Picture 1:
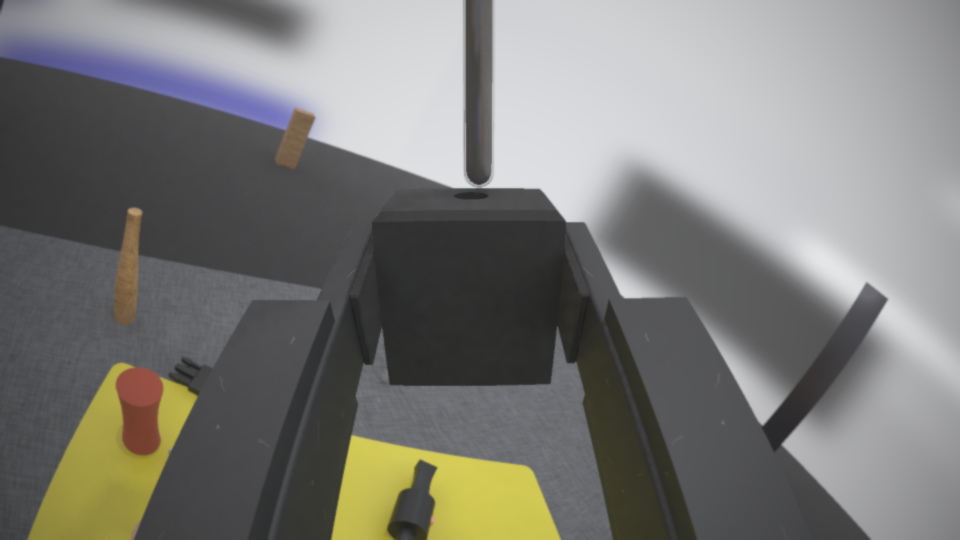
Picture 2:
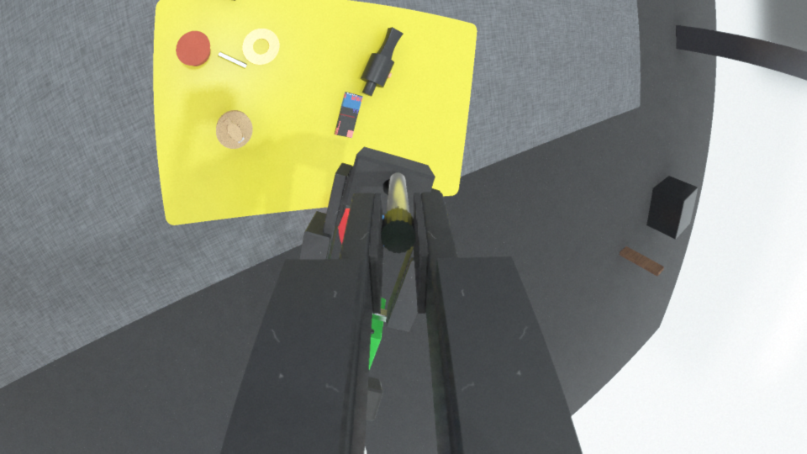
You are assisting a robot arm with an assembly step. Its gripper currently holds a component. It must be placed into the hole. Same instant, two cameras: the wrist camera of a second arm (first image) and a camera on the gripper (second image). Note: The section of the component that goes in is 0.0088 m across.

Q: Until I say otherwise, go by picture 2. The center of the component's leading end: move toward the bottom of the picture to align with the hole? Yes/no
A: yes

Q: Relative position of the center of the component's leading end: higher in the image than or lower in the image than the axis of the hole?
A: higher

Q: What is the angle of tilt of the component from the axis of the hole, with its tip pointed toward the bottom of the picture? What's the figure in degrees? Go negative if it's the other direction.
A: 0

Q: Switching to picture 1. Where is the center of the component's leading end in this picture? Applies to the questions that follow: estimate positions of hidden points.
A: (478, 187)

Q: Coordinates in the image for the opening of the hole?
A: (471, 195)

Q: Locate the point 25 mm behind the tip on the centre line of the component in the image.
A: (478, 102)

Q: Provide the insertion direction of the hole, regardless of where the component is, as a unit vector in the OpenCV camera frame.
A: [0.00, 0.92, 0.40]

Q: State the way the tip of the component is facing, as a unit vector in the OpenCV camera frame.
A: [0.00, 0.92, 0.40]

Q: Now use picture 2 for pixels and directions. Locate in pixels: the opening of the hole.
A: (390, 187)

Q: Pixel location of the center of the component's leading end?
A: (397, 179)

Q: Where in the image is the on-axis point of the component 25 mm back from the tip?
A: (397, 187)

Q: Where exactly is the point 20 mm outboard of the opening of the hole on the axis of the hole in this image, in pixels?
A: (390, 194)

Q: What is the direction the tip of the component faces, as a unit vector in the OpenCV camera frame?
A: [-0.01, -0.33, 0.95]

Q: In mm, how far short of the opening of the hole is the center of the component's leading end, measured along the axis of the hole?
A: 1 mm

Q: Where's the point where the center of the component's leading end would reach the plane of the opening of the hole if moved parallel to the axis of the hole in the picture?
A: (397, 178)

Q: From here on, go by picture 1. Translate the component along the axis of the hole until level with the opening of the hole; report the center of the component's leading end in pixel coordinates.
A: (478, 191)
